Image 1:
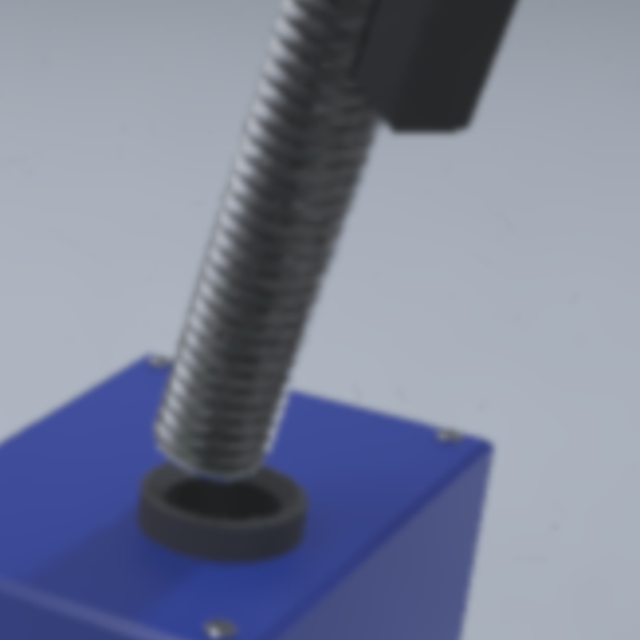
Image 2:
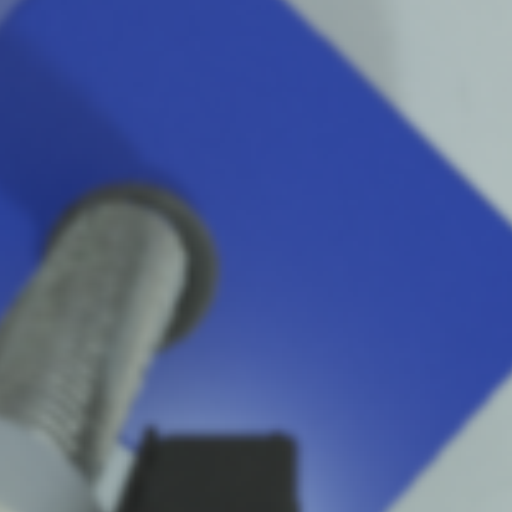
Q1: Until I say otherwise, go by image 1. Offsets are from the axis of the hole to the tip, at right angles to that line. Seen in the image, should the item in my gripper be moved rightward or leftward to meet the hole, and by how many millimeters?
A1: Rightward, 2.7 mm

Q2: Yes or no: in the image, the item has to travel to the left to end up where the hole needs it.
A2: No

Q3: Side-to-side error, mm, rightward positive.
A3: -2.7 mm

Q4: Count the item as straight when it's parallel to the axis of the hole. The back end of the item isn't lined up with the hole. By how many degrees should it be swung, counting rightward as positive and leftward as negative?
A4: -9°

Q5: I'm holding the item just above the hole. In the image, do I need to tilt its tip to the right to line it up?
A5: Yes

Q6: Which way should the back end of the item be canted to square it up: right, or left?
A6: It should be canted left.

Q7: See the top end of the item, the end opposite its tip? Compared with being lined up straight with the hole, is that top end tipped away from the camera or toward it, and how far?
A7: Toward the camera, 14 degrees.

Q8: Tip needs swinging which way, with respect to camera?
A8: Toward the camera.

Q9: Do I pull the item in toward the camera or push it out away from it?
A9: Push it out away from the camera, 3.3 mm.
